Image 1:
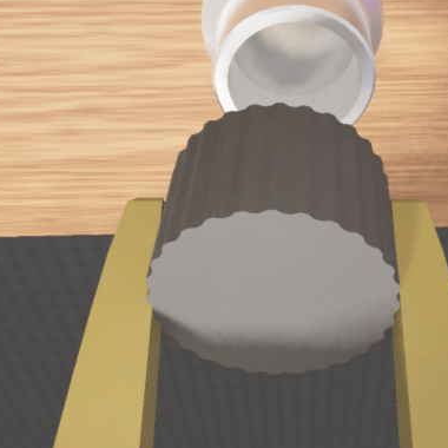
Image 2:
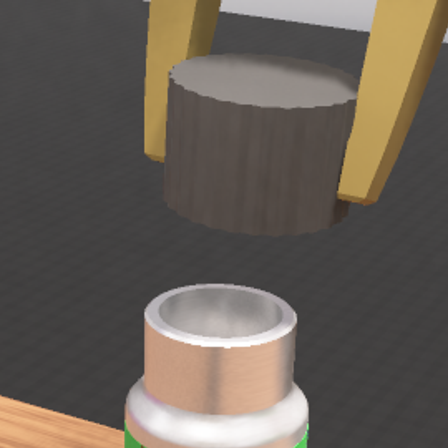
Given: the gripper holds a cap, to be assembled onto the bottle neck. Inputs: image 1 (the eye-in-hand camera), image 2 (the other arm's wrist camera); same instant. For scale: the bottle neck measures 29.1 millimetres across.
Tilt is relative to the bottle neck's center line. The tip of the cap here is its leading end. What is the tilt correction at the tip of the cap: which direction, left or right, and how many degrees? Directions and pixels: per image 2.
Right, 2°
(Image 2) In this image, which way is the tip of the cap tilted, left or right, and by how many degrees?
Left, 2 degrees
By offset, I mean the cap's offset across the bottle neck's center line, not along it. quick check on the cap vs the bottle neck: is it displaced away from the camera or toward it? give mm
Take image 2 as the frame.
away from the camera, 5.5 mm
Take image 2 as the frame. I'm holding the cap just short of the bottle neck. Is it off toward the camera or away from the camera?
It's off away from the camera.
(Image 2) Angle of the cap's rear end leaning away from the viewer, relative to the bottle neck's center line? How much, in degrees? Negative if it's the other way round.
-2
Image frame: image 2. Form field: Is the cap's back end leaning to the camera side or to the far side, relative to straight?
The back end leans 2° to the camera side.
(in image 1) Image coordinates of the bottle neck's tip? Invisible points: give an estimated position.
[294, 83]
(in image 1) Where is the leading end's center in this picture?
[280, 193]
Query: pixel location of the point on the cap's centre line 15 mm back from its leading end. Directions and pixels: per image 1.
[275, 260]
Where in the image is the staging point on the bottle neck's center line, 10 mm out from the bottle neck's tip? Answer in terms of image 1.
[295, 116]
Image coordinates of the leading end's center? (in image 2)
[256, 200]
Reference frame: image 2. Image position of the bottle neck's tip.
[220, 311]
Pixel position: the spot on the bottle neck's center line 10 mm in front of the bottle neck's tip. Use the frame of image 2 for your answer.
[222, 262]
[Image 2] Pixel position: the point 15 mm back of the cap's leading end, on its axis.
[262, 122]
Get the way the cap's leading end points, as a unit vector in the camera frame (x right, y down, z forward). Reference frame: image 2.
[-0.07, 0.87, 0.49]
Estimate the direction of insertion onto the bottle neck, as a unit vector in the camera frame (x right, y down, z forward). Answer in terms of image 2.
[-0.04, 0.89, 0.46]
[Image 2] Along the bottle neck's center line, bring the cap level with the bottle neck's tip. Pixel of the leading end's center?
[251, 301]
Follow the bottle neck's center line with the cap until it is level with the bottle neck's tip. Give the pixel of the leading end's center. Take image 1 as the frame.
[280, 118]
